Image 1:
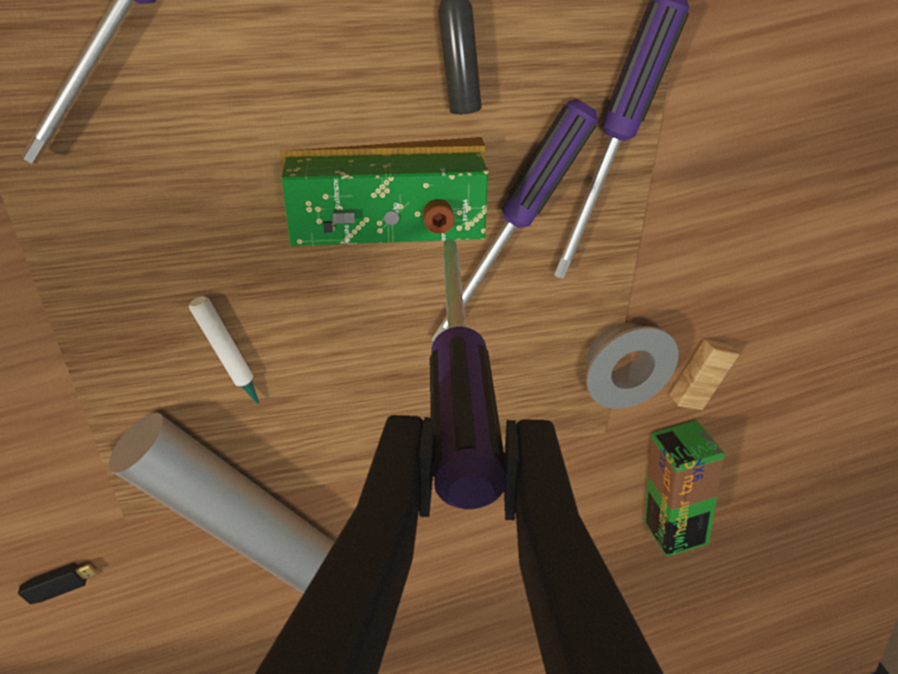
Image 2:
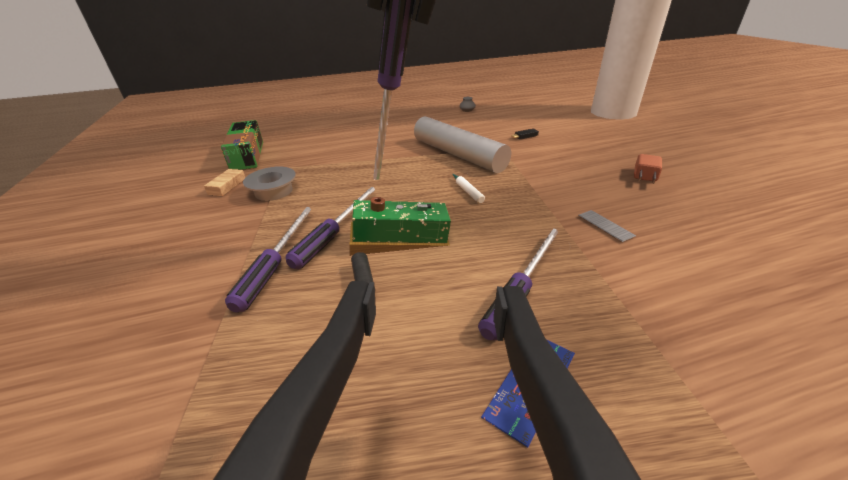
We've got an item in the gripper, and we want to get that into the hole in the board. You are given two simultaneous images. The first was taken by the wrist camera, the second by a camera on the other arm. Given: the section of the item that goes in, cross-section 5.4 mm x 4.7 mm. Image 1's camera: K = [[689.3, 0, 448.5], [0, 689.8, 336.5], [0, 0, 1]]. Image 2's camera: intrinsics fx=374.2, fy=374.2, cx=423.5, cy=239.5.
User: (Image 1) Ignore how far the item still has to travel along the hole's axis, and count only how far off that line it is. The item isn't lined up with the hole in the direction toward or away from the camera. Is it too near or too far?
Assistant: Too far
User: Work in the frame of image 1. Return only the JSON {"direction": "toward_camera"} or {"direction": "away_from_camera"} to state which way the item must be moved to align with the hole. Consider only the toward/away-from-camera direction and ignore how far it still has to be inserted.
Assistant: {"direction": "toward_camera"}
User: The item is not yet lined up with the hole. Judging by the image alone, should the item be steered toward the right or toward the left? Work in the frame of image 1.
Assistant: Toward the left
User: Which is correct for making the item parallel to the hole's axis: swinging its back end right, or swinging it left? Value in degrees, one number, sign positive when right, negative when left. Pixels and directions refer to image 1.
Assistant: +4
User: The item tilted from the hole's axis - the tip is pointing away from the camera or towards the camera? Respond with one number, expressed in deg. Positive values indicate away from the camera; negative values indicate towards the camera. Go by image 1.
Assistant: +4
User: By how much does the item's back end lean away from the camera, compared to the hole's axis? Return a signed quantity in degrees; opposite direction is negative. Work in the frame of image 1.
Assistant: -4
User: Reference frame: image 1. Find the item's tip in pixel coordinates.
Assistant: [449, 245]
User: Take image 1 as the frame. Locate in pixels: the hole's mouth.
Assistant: [439, 220]
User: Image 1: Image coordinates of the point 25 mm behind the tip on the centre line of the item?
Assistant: [452, 275]
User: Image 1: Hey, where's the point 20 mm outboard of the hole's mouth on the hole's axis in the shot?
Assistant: [445, 243]
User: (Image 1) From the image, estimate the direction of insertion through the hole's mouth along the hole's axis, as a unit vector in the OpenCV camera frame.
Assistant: [-0.11, -0.56, 0.82]
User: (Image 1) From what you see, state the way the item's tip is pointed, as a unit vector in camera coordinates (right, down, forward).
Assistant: [-0.03, -0.51, 0.86]
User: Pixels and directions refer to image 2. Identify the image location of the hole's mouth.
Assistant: [377, 200]
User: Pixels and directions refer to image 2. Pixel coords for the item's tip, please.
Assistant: [376, 178]
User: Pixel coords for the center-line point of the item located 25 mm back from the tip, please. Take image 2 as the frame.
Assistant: [380, 149]
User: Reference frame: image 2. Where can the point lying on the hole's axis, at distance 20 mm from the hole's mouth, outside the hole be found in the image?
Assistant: [378, 177]
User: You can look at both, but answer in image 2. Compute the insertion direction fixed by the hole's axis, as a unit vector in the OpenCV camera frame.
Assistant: [-0.11, 0.81, 0.57]
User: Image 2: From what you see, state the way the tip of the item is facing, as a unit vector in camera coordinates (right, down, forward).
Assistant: [-0.19, 0.77, 0.60]
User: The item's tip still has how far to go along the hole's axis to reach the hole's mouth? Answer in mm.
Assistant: 18.4 mm
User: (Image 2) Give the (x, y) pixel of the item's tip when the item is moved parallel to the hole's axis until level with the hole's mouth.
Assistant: [375, 199]
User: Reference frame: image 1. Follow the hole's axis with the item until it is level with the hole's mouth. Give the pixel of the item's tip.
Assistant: [444, 223]
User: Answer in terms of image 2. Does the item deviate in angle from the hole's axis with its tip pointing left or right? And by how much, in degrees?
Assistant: 5° left
